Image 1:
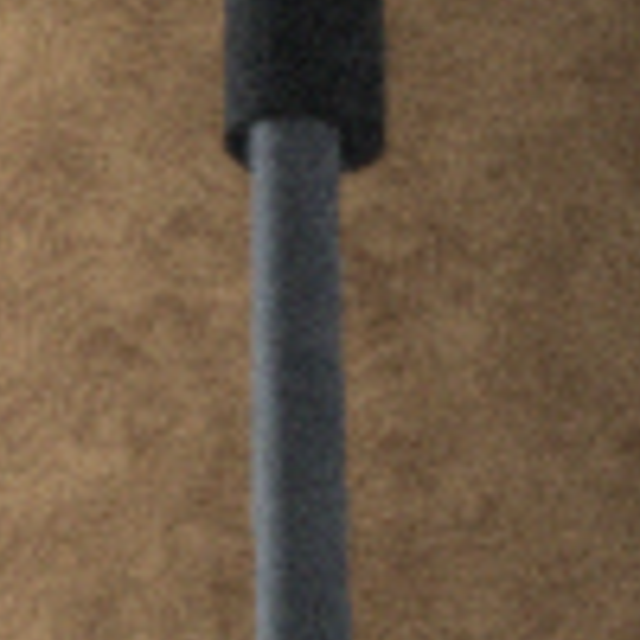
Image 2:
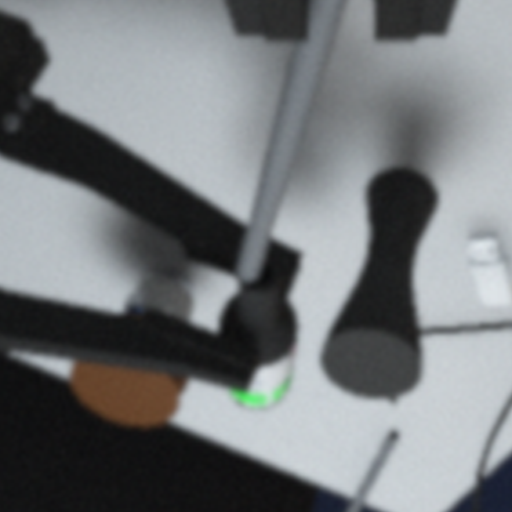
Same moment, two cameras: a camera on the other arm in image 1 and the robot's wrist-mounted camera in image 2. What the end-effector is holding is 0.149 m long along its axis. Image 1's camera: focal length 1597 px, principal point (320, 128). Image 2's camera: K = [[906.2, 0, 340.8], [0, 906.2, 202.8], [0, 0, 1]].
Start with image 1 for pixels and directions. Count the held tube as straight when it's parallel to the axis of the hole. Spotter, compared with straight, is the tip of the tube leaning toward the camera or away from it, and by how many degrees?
Toward the camera, 6.0°
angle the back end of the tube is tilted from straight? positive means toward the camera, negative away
-6.0°
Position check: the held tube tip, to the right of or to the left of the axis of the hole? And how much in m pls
Left, 0.0008 m
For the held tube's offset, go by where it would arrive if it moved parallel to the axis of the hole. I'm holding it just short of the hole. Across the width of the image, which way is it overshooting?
To the left.
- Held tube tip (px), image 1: (294, 133)
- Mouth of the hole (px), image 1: (305, 145)
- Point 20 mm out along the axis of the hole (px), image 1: (306, 414)
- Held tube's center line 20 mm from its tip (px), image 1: (299, 416)
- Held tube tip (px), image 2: (247, 270)
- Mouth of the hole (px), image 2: (259, 271)
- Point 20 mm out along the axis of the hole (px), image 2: (259, 243)
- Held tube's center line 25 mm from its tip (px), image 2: (257, 236)
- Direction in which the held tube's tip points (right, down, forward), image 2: [-0.19, 0.40, 0.90]
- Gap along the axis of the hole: 0.0005 m
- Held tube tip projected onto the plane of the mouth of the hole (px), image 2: (247, 270)
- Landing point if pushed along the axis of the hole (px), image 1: (294, 127)
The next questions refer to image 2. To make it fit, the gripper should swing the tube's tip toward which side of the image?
Right
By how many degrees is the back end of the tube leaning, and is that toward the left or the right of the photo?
5.9°, toward the right.
